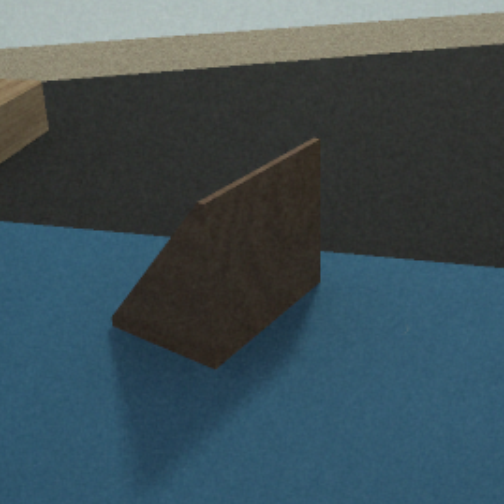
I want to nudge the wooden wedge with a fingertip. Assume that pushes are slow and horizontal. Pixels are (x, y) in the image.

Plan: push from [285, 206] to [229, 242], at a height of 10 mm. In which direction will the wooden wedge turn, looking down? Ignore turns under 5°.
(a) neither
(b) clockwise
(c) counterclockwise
c
